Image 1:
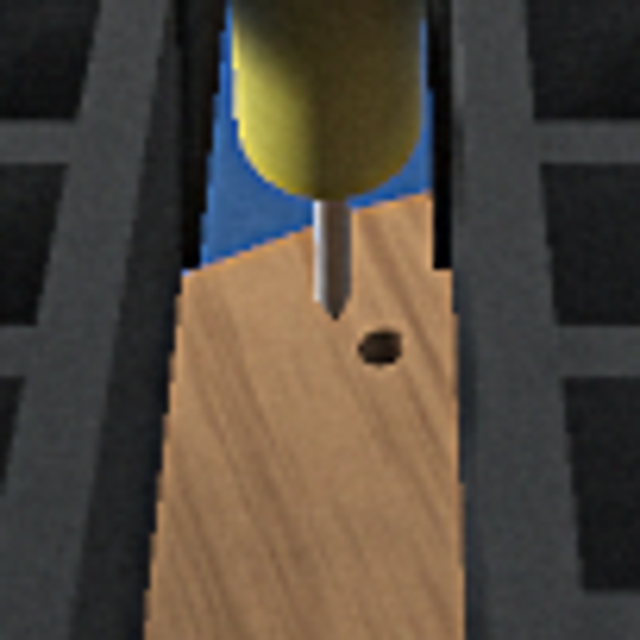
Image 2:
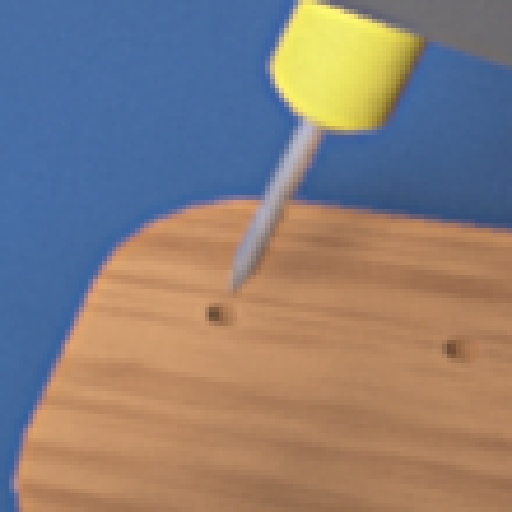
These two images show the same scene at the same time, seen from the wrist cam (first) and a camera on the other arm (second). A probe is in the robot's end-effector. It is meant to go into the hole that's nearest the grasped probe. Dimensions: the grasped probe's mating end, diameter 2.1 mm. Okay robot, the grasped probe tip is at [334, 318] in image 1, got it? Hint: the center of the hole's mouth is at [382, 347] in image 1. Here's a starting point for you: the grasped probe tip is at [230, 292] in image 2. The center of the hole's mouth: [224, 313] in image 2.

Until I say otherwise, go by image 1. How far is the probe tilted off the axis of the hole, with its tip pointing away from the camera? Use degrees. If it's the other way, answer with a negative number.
21
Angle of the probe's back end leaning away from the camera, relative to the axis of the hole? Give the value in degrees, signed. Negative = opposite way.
-21
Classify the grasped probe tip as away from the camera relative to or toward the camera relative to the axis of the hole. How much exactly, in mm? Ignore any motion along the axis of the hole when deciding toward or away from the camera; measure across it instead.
Toward, 2 mm
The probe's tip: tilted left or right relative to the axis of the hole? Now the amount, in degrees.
Left, 5°
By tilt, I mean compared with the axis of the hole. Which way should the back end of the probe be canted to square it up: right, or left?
It should be canted left.
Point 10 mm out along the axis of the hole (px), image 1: [356, 220]
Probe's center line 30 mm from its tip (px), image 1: [328, 47]
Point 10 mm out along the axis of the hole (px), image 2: [222, 220]
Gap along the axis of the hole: 5 mm
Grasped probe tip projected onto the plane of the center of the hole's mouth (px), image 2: [231, 336]
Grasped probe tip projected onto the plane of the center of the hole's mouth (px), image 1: [347, 378]
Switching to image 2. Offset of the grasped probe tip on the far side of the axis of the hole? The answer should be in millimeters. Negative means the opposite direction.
-3
